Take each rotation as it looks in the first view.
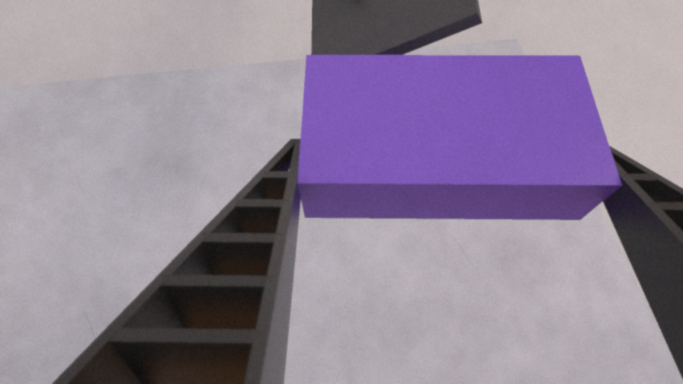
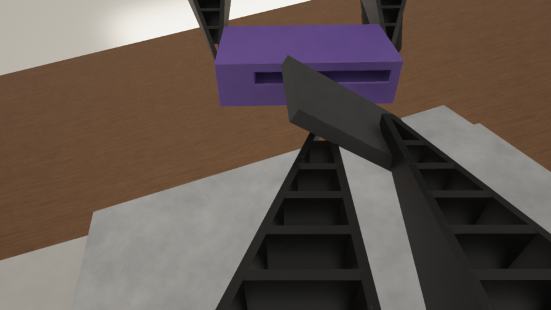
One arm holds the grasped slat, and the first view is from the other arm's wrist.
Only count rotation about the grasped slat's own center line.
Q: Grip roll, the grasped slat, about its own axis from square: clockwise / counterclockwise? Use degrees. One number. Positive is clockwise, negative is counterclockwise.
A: -31
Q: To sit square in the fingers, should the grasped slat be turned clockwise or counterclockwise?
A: clockwise
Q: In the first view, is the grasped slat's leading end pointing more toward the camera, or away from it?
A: toward
